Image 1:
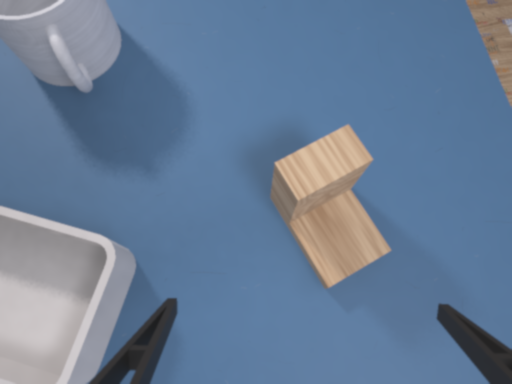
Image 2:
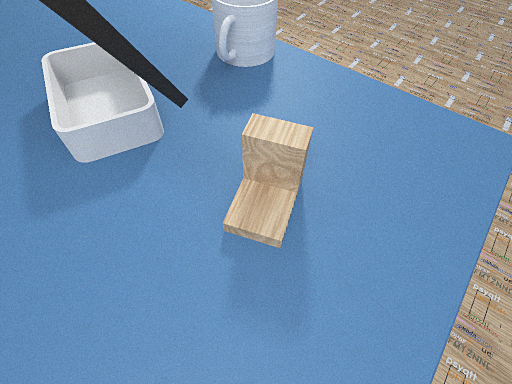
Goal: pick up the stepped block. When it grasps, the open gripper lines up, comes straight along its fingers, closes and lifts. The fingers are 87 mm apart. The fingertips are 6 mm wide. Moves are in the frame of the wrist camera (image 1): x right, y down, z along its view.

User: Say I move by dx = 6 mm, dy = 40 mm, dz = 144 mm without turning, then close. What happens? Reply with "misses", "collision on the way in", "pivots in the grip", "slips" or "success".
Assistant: misses

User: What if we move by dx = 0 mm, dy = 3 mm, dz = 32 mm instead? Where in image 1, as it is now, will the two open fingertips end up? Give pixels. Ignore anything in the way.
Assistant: [192, 288] and [400, 293]

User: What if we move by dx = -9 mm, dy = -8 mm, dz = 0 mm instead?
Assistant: [150, 282] and [410, 288]

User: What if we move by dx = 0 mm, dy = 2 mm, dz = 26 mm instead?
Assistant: [190, 290] and [407, 295]

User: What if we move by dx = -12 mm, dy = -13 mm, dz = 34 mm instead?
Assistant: [165, 251] and [371, 256]

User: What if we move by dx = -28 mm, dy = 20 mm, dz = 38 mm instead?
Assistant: [132, 325] and [332, 329]

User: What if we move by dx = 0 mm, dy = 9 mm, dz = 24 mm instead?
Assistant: [189, 311] and [408, 316]
